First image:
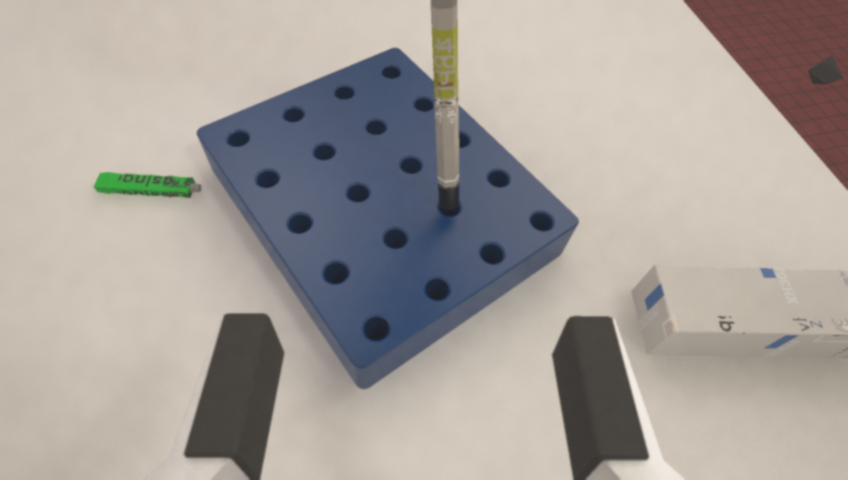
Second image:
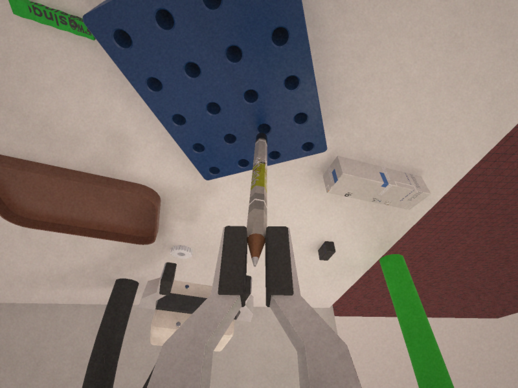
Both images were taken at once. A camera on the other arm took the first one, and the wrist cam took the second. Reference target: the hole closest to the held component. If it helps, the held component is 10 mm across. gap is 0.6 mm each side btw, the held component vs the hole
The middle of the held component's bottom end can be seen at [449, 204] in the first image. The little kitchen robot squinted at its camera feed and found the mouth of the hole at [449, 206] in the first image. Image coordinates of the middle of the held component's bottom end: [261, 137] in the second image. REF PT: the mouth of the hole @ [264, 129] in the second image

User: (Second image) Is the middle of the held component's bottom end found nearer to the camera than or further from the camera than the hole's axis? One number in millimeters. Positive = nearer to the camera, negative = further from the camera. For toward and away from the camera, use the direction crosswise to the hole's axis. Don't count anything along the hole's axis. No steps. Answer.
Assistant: -3.5
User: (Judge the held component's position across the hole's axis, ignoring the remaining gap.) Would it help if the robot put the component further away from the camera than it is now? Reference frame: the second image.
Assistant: No
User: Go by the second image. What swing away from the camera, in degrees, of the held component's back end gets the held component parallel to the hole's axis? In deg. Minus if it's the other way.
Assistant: 16.6
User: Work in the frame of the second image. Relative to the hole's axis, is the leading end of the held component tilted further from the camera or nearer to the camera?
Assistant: further
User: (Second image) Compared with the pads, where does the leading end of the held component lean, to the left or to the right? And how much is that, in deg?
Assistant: right, 1.8 degrees
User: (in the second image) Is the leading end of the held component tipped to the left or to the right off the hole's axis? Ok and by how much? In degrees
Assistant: right, 1.2 degrees
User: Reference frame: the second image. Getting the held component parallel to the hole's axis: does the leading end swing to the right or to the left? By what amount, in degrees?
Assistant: left, 1.2 degrees
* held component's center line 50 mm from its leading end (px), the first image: [446, 111]
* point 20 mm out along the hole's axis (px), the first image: [453, 181]
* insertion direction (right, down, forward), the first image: [-0.06, 0.54, 0.84]
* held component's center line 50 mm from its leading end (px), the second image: [260, 164]
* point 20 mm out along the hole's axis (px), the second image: [264, 144]
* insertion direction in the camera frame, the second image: [0.00, -0.77, 0.64]
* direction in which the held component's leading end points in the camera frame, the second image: [0.03, -0.56, 0.83]
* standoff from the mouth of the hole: 6.7 mm
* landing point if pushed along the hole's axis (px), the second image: [261, 132]
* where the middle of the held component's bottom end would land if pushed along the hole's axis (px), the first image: [447, 212]
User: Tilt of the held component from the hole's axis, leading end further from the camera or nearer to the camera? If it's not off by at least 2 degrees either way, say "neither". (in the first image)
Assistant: nearer
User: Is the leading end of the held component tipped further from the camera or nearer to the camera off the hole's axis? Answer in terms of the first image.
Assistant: nearer
